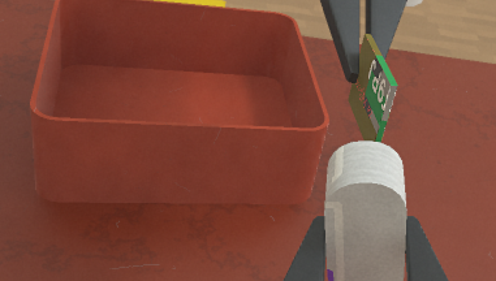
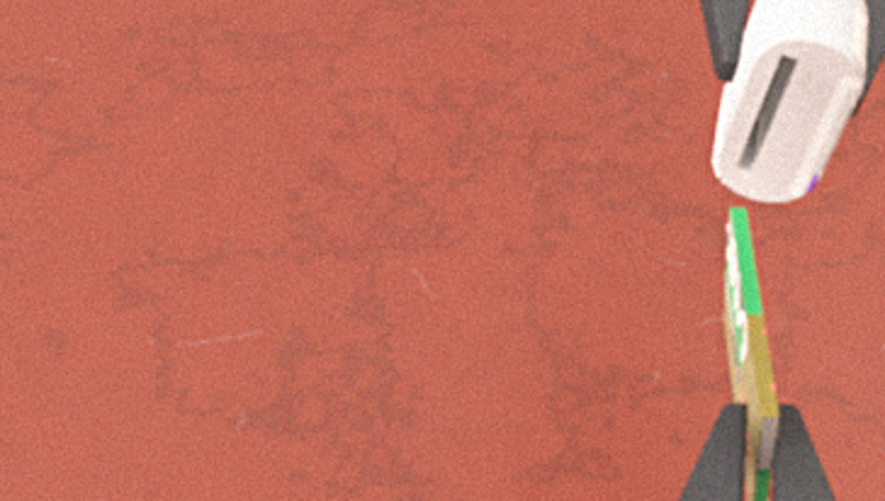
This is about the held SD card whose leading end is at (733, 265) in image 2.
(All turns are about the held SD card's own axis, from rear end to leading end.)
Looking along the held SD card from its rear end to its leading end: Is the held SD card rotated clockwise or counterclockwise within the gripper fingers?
clockwise
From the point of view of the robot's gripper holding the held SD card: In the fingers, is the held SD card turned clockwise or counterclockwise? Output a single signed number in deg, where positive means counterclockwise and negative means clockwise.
-2
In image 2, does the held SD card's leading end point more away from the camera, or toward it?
away
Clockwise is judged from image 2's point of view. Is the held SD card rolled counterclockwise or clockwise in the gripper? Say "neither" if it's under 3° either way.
neither
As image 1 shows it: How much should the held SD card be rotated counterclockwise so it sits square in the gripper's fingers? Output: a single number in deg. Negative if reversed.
-2
